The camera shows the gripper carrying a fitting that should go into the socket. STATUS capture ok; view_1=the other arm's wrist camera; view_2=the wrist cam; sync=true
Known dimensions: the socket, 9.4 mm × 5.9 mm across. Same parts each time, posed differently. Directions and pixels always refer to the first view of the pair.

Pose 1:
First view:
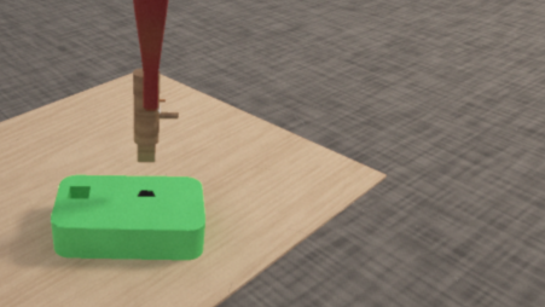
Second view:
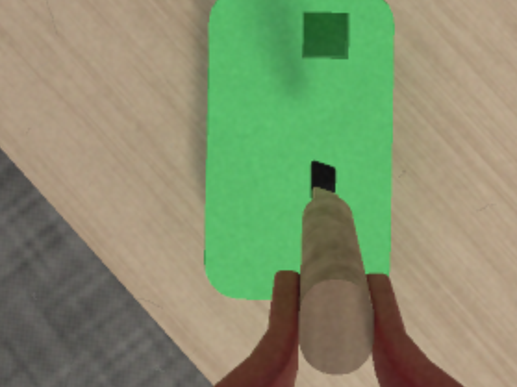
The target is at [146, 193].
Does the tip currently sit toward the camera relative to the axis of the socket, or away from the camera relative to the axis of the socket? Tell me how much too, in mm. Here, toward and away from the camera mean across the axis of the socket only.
0.0 mm
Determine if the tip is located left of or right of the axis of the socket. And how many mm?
0.0 mm
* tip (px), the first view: [146, 159]

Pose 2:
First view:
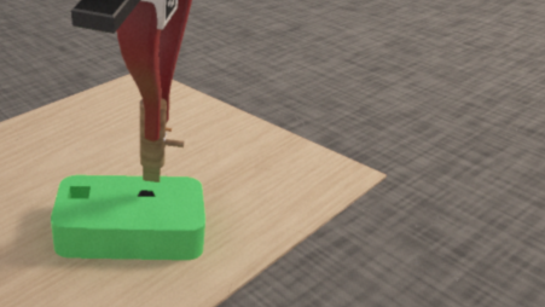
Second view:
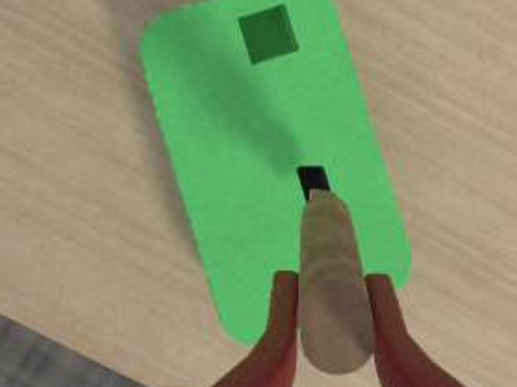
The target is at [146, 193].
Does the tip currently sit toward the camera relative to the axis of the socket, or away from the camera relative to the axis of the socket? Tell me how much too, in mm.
toward, 0.3 mm
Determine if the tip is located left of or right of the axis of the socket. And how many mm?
right, 2.9 mm
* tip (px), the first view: [152, 178]

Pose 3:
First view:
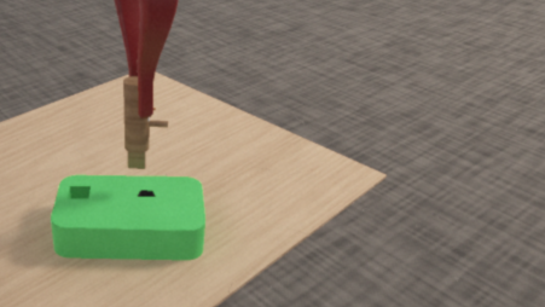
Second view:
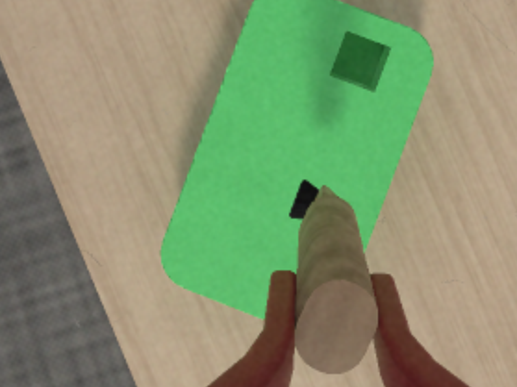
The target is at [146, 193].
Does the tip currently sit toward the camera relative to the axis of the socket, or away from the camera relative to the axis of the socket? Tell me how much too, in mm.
away, 2.4 mm
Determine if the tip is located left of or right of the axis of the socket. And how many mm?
left, 4.6 mm
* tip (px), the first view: [137, 165]

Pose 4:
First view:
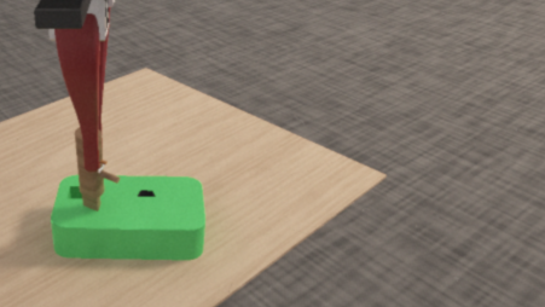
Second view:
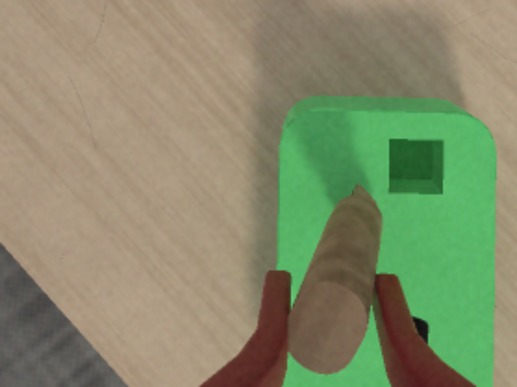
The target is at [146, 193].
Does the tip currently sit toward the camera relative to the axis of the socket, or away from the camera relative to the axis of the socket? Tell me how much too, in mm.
toward, 9.6 mm
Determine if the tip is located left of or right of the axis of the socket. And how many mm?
left, 27.4 mm
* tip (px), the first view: [93, 205]

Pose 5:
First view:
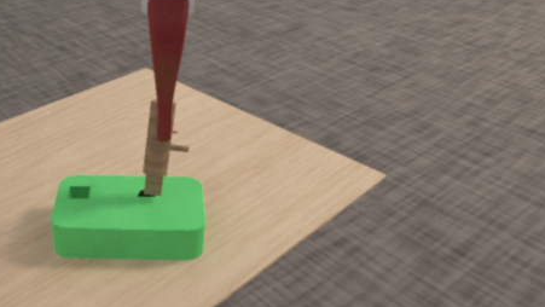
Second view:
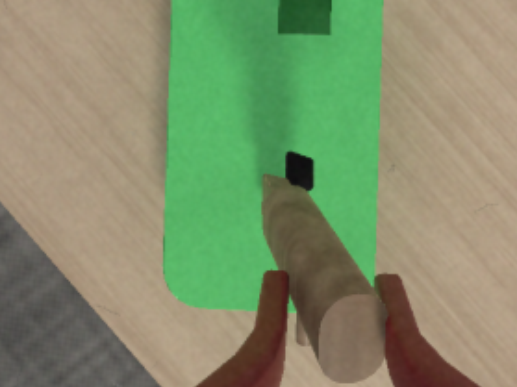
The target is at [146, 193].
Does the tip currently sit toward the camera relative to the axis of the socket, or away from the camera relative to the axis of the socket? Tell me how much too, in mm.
toward, 5.0 mm
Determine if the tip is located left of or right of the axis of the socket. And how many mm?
right, 3.1 mm
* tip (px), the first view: [152, 193]

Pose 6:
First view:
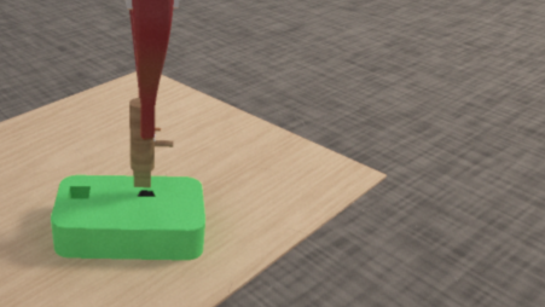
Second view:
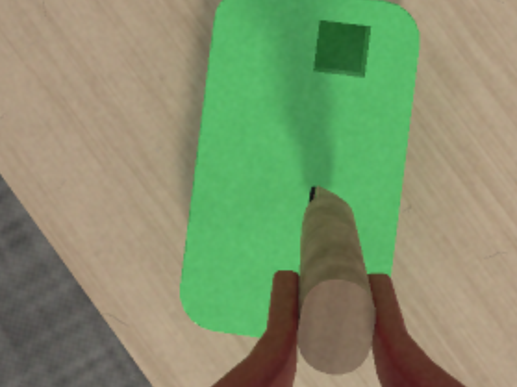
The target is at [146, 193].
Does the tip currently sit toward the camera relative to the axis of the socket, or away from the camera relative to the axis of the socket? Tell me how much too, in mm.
away, 0.4 mm
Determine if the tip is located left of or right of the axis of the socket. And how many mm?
left, 2.0 mm
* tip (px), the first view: [142, 184]
